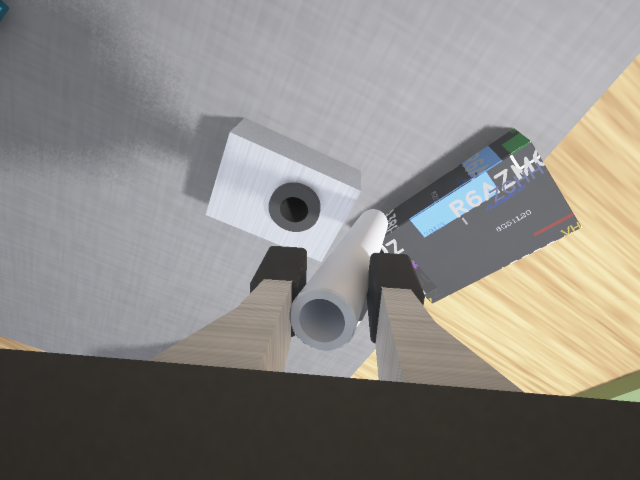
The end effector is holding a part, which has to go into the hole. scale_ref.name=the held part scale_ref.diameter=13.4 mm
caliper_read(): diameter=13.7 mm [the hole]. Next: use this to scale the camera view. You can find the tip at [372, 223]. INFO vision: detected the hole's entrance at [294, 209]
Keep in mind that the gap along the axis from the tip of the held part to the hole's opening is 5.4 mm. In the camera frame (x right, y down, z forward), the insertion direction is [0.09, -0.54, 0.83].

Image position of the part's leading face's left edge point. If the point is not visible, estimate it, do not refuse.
[358, 221]
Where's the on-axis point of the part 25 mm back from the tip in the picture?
[366, 235]
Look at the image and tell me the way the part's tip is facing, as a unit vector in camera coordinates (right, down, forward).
[0.24, -0.23, 0.94]
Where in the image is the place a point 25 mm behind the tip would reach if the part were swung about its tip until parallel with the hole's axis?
[375, 255]
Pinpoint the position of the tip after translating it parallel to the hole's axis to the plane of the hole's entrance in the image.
[372, 217]
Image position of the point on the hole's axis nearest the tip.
[292, 215]
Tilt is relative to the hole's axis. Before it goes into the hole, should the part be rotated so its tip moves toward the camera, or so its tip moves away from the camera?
It should be rotated so its tip moves toward the camera.
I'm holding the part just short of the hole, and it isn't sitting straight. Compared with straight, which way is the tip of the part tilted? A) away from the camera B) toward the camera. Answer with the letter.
A
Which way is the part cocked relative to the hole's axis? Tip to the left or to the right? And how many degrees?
11 deg right
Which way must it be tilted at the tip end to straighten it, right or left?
left
